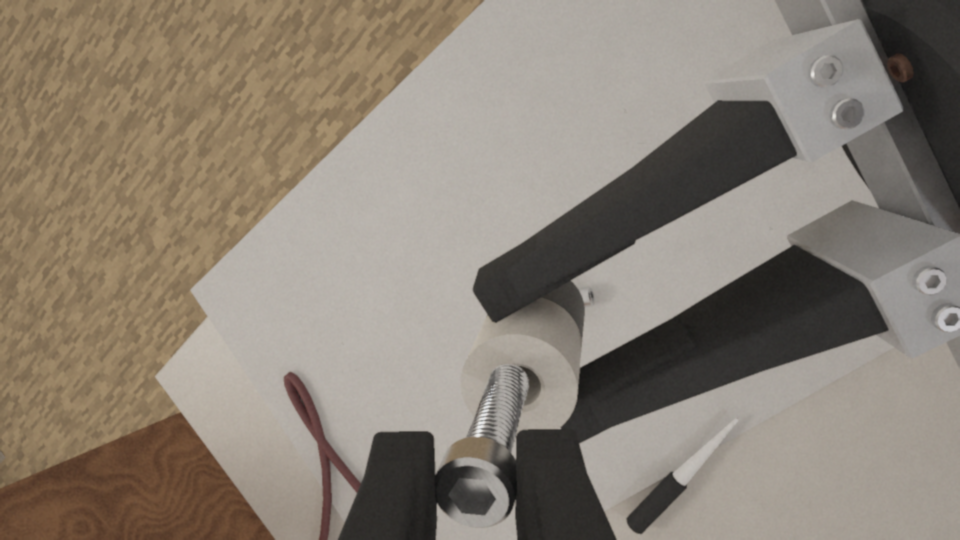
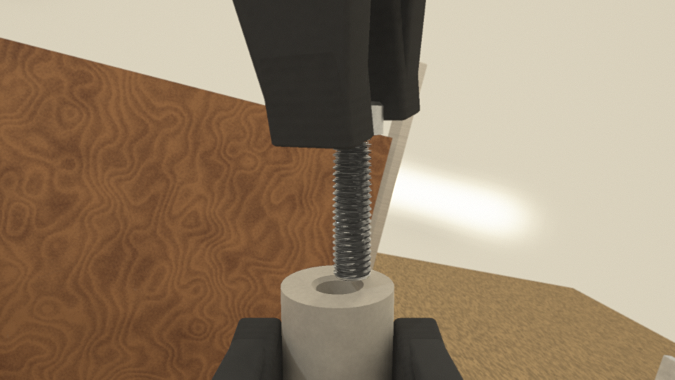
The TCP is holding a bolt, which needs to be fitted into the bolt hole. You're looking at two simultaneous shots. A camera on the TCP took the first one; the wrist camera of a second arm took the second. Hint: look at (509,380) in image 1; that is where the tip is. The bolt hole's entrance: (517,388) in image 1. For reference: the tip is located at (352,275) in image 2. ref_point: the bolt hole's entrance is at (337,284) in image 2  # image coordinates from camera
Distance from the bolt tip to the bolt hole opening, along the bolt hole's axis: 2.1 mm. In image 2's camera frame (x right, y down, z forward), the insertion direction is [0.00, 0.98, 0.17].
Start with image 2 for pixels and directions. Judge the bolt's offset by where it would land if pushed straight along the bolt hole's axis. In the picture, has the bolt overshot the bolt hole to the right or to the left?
It has overshot to the right.
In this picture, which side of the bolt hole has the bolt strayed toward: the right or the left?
It has strayed toward the right.
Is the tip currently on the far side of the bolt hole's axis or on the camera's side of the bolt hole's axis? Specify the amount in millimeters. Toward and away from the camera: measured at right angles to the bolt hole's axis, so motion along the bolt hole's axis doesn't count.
0 mm
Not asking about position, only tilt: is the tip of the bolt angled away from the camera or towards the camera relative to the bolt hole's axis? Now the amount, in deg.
Towards, 1°
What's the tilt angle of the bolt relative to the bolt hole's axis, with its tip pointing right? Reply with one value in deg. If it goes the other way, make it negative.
0
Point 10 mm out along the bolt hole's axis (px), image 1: (510,414)
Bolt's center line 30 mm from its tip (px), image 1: (479,474)
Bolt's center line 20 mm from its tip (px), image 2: (352,179)
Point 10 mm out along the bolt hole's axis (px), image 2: (337,237)
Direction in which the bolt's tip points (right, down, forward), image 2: [0.01, 0.99, 0.16]
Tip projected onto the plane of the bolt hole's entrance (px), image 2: (352,284)
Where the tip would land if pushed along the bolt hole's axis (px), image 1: (510,375)
